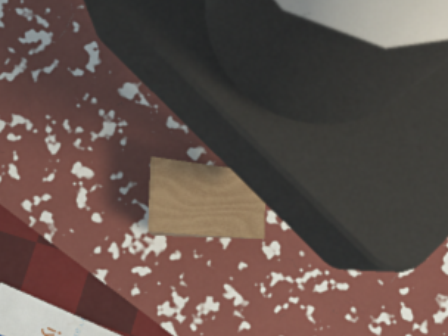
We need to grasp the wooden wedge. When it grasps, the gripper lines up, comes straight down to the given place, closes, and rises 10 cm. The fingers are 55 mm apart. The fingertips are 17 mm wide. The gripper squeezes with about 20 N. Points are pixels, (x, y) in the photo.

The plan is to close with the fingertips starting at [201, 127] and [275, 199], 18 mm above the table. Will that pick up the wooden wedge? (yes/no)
no
